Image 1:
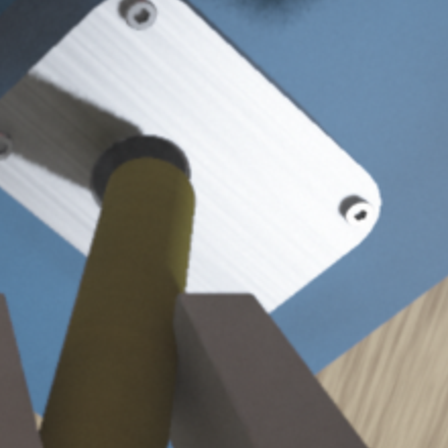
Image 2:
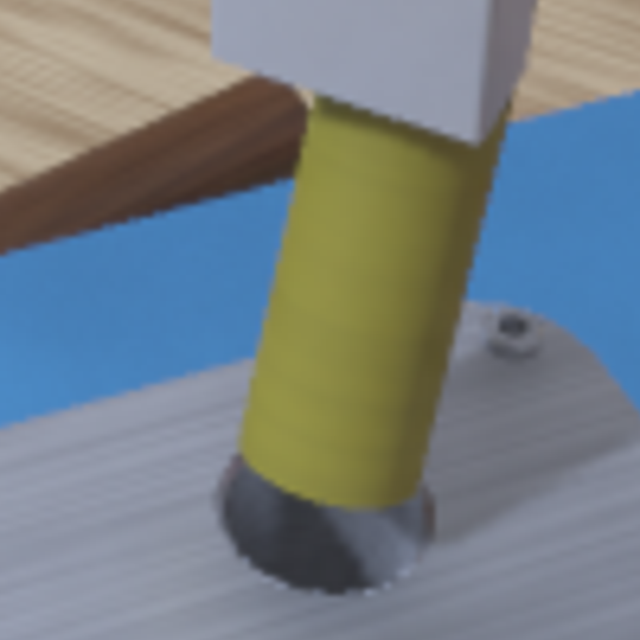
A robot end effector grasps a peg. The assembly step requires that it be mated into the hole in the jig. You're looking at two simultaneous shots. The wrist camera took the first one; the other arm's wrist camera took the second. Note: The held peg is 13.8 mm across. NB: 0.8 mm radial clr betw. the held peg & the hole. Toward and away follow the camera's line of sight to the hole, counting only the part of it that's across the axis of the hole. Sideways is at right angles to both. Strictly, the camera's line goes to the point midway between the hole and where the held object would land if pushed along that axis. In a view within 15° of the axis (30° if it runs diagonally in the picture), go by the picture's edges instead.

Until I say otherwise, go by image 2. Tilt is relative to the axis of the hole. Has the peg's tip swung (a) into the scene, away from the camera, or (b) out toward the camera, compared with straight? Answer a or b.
b
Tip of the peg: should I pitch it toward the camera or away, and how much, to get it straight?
Away, 20.7°
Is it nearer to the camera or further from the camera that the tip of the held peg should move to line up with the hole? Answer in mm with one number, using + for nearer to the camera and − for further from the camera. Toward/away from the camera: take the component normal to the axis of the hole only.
0
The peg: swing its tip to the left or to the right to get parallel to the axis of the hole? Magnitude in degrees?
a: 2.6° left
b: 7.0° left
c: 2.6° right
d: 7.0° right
d
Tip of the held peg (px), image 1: [150, 196]
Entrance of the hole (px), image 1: [140, 178]
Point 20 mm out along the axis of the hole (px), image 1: [179, 250]
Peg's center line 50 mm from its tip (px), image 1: [108, 411]
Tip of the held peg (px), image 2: [328, 459]
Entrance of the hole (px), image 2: [324, 507]
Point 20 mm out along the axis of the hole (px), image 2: [342, 319]
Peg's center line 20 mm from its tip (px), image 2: [385, 217]
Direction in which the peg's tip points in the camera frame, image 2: [-0.17, 0.95, 0.27]
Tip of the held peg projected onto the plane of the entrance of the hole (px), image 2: [324, 508]
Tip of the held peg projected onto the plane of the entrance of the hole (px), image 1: [141, 178]
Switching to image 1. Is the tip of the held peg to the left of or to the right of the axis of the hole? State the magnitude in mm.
0 mm
